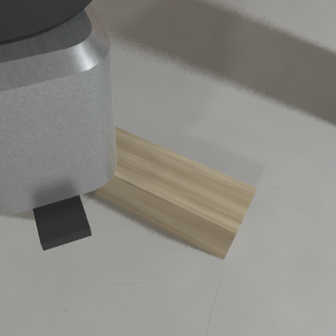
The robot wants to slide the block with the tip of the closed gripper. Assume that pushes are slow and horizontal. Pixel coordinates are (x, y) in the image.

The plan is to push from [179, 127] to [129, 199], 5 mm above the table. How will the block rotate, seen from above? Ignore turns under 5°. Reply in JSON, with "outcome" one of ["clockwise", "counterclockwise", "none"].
{"outcome": "counterclockwise"}
